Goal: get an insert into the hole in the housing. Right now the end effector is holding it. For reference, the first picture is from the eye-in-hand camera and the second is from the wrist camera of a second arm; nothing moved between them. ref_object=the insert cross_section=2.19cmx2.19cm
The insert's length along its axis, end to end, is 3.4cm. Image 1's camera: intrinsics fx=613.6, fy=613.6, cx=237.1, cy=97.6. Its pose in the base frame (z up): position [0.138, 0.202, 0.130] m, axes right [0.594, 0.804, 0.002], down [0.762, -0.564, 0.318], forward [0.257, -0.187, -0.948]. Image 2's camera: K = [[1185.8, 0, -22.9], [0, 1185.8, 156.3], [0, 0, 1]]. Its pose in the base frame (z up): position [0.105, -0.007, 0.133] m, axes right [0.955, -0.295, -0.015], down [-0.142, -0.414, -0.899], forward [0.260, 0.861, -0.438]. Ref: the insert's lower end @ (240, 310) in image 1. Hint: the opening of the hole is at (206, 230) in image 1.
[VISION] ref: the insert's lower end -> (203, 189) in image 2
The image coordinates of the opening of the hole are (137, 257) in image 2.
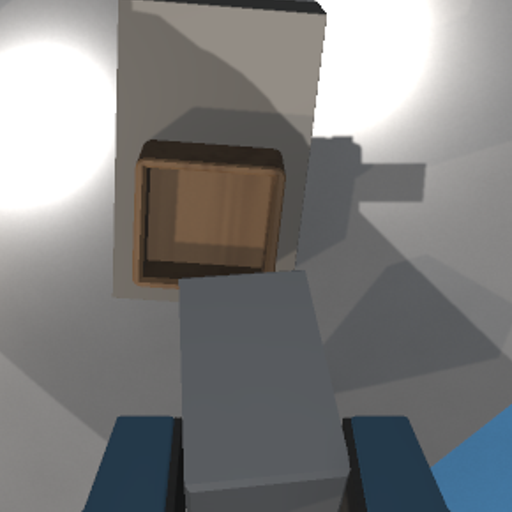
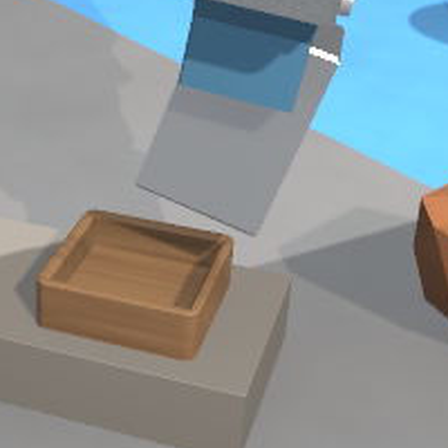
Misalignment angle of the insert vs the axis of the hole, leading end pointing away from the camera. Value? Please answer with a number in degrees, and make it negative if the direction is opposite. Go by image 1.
-17
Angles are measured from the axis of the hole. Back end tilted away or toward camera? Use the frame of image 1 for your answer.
away
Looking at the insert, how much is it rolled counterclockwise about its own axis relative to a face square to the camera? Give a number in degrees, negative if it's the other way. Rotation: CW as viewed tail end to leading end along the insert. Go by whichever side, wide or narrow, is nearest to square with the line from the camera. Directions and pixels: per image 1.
-5
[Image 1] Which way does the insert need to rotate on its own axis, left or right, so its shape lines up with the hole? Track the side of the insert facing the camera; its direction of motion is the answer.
right
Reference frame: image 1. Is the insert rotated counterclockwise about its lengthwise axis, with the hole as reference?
yes
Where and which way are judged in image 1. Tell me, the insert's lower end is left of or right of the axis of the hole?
right
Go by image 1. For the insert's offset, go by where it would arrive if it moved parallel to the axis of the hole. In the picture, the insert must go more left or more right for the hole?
More left
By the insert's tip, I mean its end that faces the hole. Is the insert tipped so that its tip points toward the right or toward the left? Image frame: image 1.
Its tip points toward the left.
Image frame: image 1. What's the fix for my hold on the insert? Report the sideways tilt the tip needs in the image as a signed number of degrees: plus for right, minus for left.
6°
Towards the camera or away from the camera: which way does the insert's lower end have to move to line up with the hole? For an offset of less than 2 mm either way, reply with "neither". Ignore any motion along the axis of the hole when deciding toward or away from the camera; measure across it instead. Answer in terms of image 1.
towards
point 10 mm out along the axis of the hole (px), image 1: (204, 259)
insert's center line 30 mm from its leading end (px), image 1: (262, 489)
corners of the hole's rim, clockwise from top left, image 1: (146, 169), (274, 178), (262, 287), (142, 279)
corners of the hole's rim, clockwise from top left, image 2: (94, 213), (222, 238), (187, 306), (49, 276)
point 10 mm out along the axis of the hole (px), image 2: (140, 207)
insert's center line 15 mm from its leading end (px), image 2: (236, 115)
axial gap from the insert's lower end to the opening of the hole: 11.8 mm
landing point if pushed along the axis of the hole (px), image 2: (198, 247)
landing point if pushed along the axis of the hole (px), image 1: (240, 272)
